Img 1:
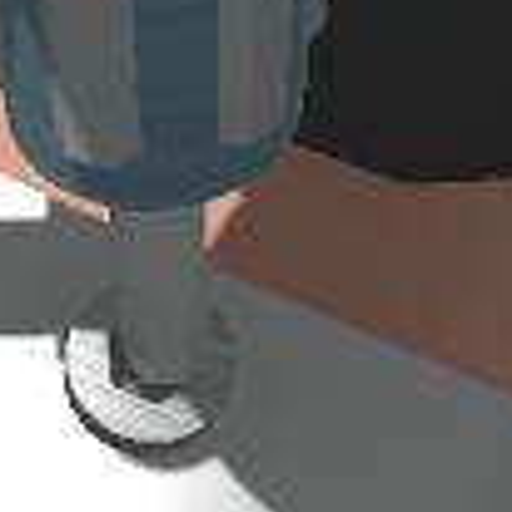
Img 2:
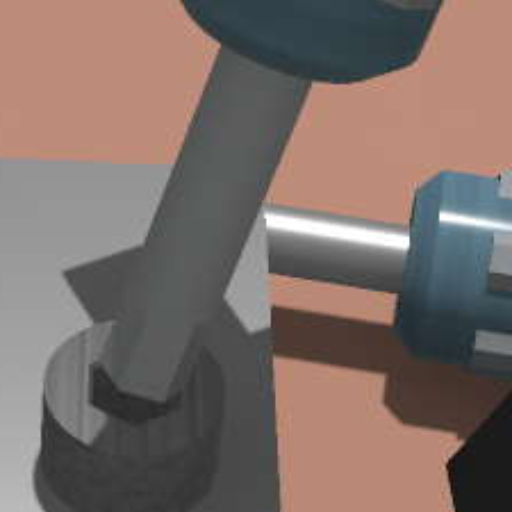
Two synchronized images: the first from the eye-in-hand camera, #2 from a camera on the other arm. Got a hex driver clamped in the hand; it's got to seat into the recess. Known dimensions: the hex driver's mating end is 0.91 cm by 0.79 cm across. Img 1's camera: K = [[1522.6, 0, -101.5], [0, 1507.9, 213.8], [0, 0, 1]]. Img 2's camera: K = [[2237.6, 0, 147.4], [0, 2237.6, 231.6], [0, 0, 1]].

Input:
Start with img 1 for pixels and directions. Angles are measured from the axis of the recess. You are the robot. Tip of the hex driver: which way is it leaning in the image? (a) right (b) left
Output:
a
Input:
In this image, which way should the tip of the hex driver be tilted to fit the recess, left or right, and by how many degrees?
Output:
Left, 6 degrees
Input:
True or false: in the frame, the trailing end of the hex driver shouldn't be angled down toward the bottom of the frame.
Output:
False
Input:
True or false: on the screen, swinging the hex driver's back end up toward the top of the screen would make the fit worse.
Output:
True
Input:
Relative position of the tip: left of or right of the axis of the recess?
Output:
right
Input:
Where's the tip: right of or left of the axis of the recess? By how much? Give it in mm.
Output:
1 mm right
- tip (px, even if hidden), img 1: (165, 354)
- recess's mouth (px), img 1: (151, 358)
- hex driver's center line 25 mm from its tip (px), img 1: (158, 218)
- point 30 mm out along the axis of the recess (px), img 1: (180, 293)
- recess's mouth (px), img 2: (134, 385)
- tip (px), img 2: (140, 378)
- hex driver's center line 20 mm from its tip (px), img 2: (207, 211)
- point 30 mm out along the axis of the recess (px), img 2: (153, 164)
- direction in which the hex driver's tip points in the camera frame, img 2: [-0.32, 0.83, 0.46]
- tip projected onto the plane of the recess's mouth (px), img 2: (138, 394)
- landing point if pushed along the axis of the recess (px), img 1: (163, 359)
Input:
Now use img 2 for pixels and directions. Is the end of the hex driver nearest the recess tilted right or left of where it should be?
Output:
left
